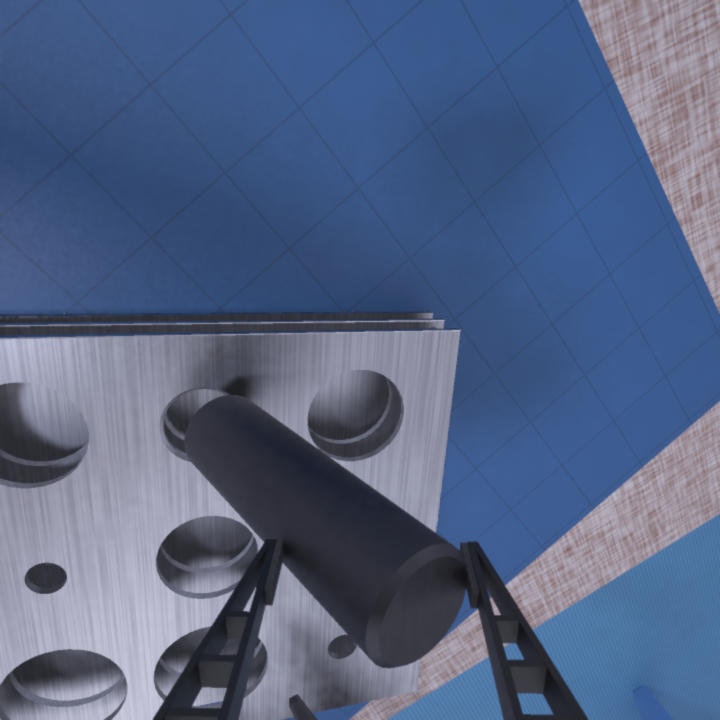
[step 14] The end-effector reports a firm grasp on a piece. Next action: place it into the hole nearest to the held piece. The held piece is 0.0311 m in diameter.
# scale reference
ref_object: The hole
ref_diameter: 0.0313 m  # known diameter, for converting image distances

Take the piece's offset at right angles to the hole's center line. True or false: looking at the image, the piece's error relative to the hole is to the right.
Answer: True
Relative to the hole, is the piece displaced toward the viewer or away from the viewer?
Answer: Toward the viewer
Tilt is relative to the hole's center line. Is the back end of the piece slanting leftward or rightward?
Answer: It slants rightward.
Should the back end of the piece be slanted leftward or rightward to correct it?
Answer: It should be slanted leftward.
